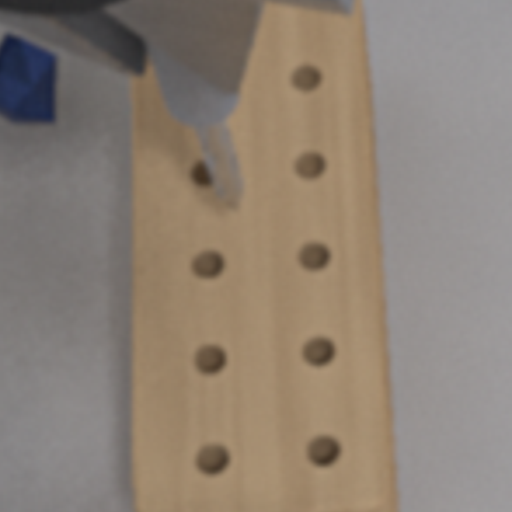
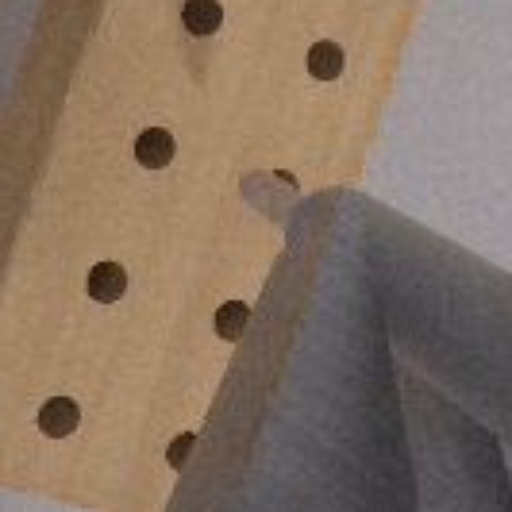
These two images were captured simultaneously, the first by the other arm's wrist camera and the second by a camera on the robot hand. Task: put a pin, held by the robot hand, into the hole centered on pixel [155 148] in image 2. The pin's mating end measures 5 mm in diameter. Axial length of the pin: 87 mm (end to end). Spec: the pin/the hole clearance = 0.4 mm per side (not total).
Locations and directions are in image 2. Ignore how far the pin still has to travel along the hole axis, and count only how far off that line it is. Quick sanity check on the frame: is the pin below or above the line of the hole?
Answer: Below
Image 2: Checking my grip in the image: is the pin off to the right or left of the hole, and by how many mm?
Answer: Right, 7 mm
